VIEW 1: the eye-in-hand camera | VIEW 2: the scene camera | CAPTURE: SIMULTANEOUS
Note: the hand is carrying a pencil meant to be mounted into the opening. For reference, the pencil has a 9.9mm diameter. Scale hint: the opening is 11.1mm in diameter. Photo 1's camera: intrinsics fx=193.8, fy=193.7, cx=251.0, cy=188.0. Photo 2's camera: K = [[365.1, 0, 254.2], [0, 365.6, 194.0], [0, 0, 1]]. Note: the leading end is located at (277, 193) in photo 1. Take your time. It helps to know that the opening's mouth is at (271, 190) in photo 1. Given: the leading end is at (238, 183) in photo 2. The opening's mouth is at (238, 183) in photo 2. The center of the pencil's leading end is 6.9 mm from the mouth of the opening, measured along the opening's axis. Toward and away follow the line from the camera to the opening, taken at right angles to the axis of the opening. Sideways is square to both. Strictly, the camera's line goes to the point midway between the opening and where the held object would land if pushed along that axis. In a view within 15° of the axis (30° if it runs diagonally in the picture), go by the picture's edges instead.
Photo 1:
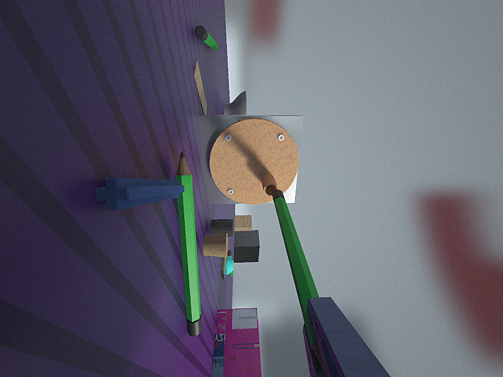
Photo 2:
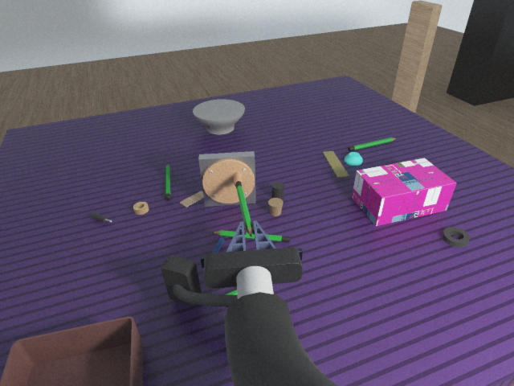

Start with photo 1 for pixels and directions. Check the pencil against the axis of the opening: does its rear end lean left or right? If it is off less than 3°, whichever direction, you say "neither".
neither

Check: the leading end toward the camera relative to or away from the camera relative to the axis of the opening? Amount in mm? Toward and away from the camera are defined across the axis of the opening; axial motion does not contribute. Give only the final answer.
1.8 mm away

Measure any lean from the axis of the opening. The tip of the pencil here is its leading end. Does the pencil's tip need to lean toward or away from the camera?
It needs to lean away from the camera.

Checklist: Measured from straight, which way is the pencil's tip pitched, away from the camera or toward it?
The tip is pitched 5° toward the camera.

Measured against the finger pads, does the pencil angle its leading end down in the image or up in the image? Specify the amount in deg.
6° up
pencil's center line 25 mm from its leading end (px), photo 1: (282, 209)
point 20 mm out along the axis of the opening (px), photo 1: (274, 200)
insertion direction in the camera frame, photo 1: [-0.04, -0.41, 0.91]
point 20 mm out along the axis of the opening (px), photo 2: (238, 190)
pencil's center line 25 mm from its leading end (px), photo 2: (240, 192)
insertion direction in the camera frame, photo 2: [-0.08, -0.59, 0.80]
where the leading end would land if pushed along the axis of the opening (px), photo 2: (238, 181)
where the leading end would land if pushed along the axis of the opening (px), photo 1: (276, 190)

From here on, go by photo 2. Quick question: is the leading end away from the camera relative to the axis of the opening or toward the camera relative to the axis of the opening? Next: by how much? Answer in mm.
4.6 mm toward
